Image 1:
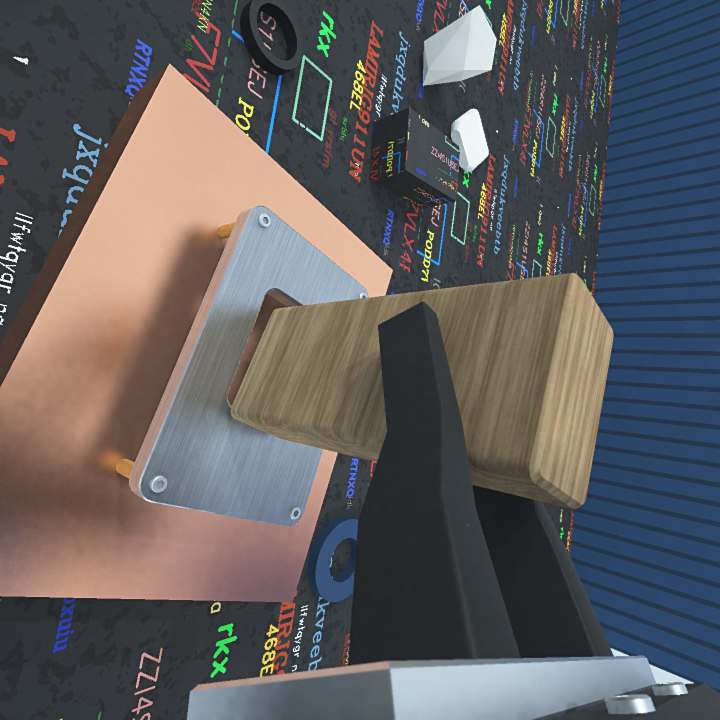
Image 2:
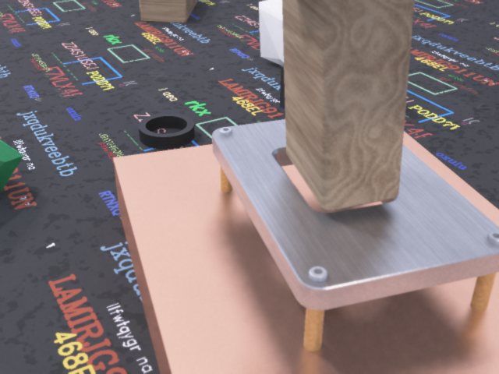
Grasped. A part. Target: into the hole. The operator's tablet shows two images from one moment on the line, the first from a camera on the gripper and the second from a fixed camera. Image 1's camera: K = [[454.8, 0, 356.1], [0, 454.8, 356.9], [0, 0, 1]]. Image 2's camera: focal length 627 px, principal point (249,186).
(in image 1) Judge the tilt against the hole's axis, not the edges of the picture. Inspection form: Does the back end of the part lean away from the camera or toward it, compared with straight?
The back end leans 4° toward the camera.

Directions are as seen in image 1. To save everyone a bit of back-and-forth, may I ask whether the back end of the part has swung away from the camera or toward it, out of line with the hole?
Toward

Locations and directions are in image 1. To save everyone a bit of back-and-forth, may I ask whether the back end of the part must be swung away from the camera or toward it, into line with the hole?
Away

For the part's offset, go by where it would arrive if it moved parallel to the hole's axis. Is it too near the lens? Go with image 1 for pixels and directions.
Yes

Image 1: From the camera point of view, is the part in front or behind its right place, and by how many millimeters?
In front, 2 mm

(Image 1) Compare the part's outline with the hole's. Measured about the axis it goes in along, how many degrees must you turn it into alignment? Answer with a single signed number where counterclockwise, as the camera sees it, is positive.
+3 degrees

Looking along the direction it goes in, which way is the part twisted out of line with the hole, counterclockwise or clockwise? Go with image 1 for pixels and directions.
It's twisted 3° clockwise out of line.

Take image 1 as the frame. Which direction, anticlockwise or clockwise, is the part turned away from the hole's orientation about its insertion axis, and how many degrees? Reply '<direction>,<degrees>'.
clockwise,3

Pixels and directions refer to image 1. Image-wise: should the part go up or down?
Up
